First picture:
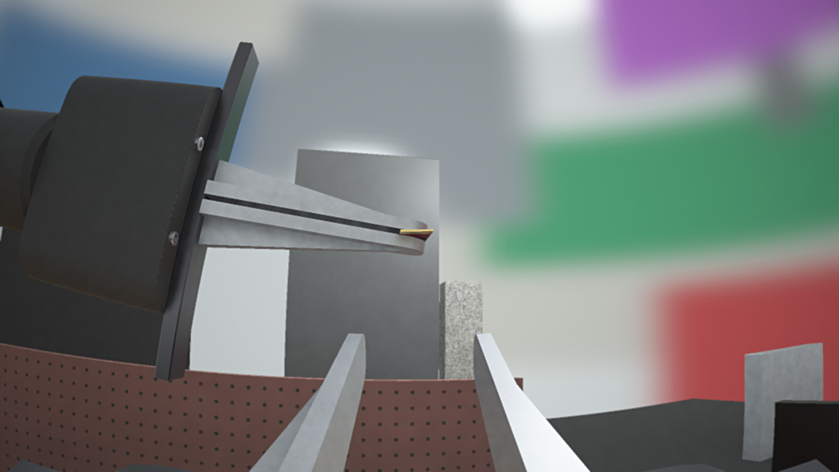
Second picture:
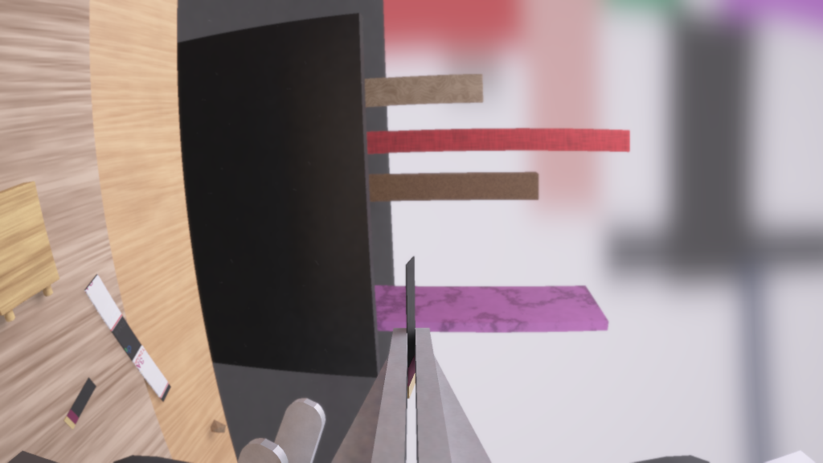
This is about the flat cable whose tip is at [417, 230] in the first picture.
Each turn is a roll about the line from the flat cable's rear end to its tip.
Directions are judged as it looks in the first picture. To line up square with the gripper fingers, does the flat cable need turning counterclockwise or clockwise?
clockwise
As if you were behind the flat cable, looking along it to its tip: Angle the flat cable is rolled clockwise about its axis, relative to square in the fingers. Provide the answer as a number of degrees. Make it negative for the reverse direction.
11
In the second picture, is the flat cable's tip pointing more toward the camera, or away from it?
away
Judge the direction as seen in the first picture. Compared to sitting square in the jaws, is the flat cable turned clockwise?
no
